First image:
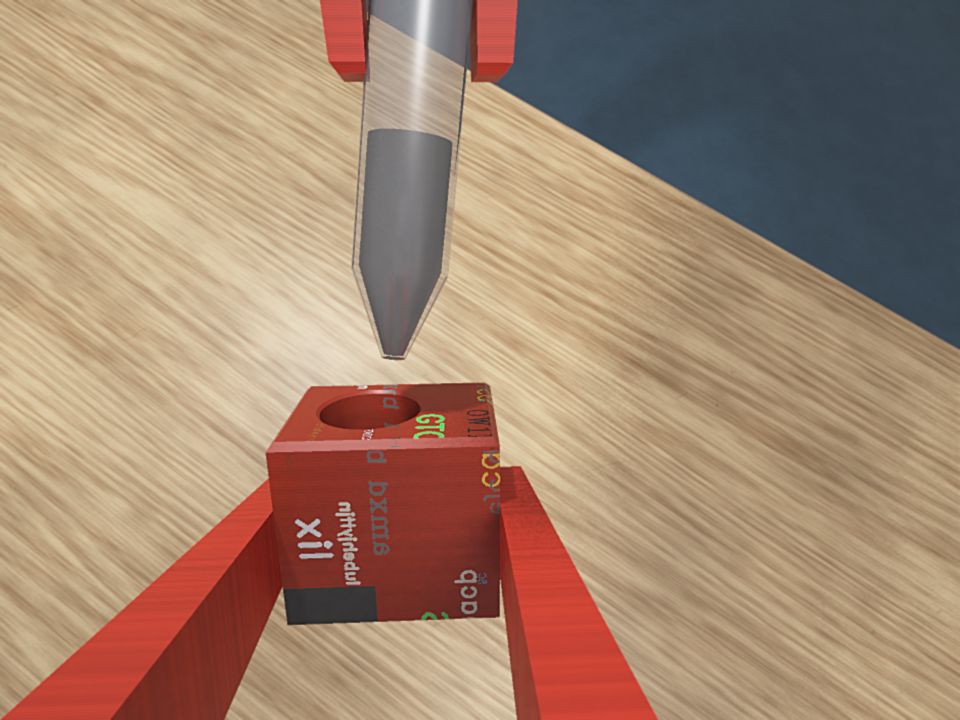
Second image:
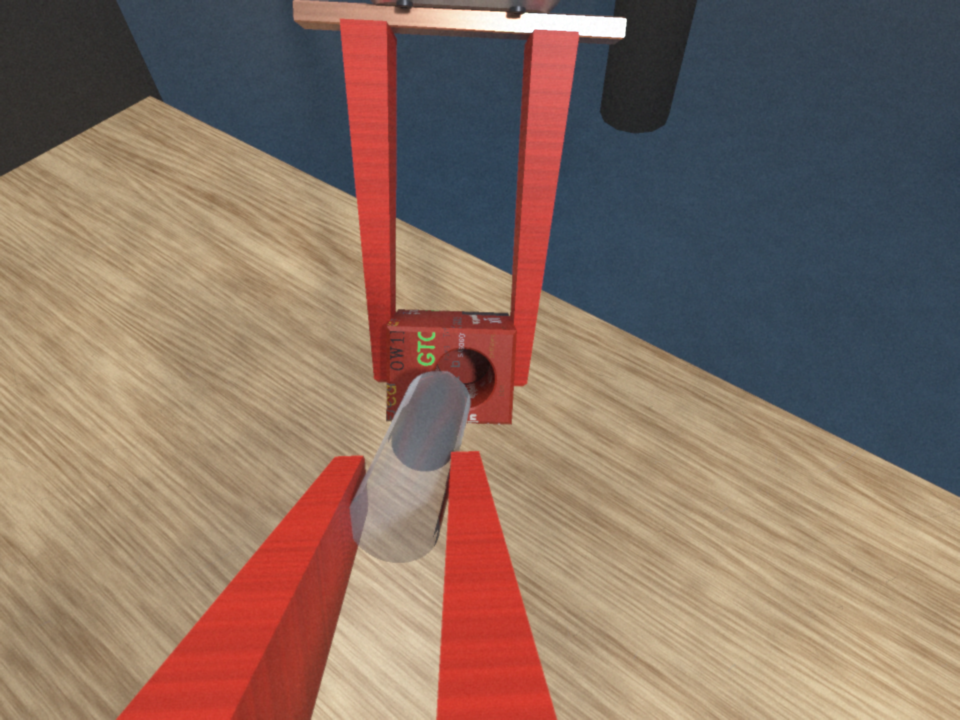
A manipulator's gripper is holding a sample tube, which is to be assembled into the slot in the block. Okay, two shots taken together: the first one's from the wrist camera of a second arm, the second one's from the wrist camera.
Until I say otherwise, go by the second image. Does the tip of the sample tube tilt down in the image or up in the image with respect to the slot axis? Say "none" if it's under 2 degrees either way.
up

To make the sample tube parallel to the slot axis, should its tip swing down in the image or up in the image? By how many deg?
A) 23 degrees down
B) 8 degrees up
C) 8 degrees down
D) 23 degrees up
C
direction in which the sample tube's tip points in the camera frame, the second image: [0.09, -0.36, 0.93]
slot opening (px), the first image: x=370, y=408
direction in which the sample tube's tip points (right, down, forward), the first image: [-0.10, 0.98, 0.15]
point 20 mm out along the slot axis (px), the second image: x=464, y=396

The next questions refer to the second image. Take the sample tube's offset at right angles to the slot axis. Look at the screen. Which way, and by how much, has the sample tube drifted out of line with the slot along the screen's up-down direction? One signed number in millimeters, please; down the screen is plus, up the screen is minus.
-3.6 mm
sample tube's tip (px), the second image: x=446, y=378
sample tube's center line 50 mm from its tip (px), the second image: x=417, y=458
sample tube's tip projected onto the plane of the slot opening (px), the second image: x=447, y=369
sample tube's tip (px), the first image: x=393, y=358

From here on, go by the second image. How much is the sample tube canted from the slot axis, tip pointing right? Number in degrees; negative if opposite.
7

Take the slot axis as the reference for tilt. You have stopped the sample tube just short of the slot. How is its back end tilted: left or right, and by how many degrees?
Left, 7°
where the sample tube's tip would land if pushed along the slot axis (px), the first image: x=396, y=413
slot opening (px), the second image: x=464, y=379

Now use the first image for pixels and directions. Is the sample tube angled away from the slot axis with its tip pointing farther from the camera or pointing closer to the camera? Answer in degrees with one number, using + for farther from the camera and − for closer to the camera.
-8
